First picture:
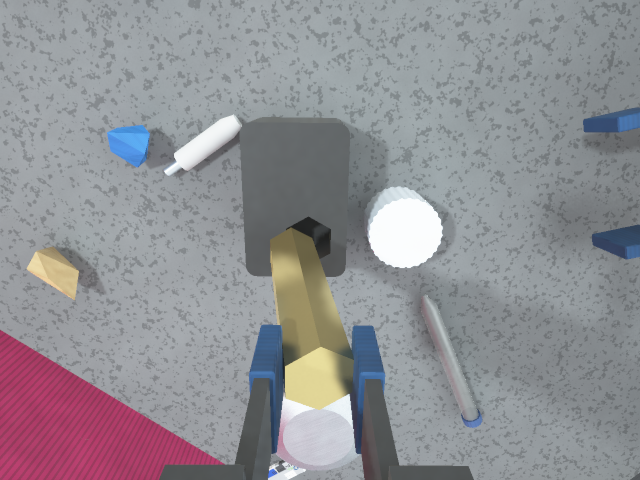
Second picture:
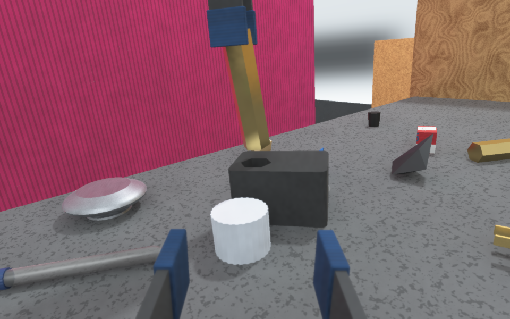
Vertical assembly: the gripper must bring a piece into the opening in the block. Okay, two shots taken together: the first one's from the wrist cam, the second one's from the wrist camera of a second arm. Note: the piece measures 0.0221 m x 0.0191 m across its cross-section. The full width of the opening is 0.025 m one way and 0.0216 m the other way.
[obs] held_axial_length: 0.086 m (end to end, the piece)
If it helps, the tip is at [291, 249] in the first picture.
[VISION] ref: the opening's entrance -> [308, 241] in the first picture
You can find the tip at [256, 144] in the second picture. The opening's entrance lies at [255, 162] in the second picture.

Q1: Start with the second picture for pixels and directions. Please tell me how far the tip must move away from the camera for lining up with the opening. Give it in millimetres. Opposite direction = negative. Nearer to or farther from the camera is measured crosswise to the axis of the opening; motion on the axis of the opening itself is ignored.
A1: -7.3

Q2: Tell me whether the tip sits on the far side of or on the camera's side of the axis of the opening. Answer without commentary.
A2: far side

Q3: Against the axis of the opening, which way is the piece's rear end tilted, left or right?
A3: left

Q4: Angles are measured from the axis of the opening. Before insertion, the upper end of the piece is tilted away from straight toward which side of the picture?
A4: Left

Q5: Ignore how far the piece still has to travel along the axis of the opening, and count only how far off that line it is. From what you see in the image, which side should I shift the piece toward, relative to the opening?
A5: The left

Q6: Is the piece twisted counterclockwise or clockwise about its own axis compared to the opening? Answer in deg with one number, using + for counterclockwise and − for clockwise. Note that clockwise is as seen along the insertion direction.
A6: 0

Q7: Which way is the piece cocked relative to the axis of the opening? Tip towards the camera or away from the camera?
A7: away

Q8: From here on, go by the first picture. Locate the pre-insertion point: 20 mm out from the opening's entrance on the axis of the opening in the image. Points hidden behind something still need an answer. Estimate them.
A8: [307, 256]

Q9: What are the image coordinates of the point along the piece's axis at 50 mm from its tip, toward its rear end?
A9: [304, 309]

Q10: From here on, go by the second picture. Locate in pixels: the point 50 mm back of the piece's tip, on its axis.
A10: [244, 83]

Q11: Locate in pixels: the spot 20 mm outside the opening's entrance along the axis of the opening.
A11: [254, 138]

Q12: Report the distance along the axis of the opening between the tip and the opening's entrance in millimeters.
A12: 12.4 mm

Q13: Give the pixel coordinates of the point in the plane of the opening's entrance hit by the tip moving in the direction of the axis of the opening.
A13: [258, 159]

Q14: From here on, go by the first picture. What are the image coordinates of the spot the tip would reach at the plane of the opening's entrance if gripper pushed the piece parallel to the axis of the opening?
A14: [292, 241]
